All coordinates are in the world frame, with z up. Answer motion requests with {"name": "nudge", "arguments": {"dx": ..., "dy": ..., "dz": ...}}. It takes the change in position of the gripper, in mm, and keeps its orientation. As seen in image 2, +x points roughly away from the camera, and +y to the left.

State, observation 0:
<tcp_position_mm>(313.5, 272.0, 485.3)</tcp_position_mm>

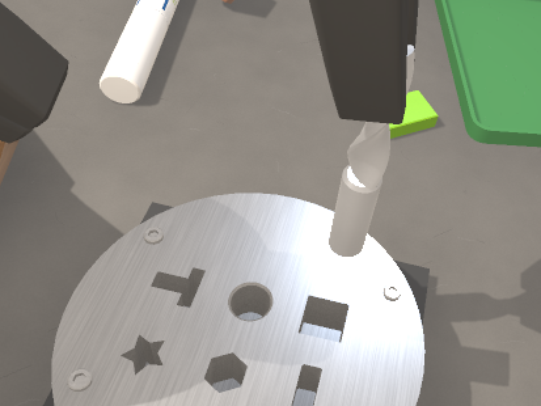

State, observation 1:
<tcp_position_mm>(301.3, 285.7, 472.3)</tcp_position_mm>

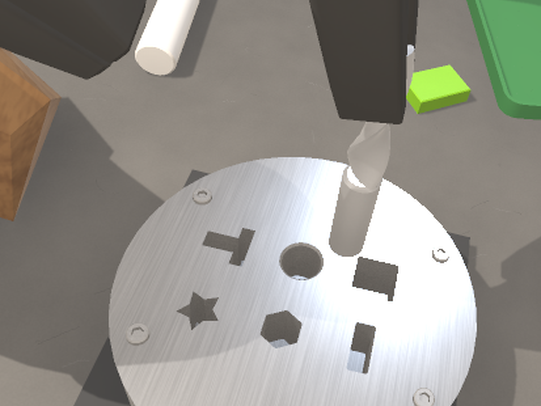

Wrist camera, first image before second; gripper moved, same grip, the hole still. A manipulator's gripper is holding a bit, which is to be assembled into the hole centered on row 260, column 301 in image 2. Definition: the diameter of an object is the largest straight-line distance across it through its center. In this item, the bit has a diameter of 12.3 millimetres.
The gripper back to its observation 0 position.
{"name": "nudge", "arguments": {"dx": 12.2, "dy": -13.7, "dz": 13.0}}
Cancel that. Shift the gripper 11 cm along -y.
{"name": "nudge", "arguments": {"dx": 0.0, "dy": -110.0, "dz": 0.0}}
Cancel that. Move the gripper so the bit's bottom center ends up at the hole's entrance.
{"name": "nudge", "arguments": {"dx": -9.9, "dy": 13.2, "dz": -1.5}}
